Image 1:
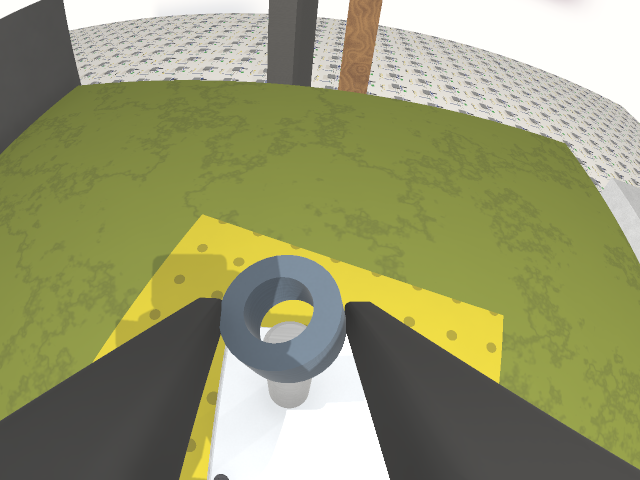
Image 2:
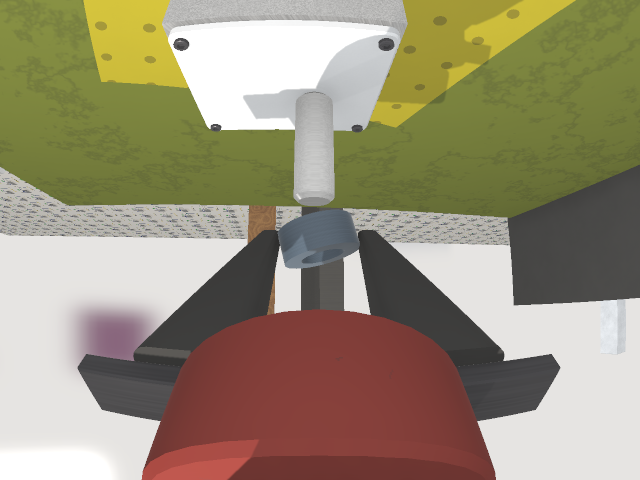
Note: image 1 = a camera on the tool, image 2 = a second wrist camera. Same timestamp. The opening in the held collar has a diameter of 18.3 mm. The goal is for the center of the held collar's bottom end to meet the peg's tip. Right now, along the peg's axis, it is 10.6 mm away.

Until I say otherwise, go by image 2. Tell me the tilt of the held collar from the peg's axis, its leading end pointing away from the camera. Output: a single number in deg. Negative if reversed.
6

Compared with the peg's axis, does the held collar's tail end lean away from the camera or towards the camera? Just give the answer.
towards

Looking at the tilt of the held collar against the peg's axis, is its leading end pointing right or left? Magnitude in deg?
left, 14°

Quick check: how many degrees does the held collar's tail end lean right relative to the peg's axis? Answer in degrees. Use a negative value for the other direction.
14
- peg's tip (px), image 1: [290, 343]
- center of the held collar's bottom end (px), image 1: [290, 328]
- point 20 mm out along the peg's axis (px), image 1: [291, 311]
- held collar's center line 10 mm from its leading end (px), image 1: [281, 314]
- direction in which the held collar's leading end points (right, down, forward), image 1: [0.16, 0.56, 0.81]
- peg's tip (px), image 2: [314, 201]
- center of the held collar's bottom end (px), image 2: [314, 225]
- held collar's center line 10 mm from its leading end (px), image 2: [320, 247]
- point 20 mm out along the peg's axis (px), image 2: [314, 247]
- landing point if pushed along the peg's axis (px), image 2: [314, 201]
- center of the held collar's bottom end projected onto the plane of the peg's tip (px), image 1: [289, 343]
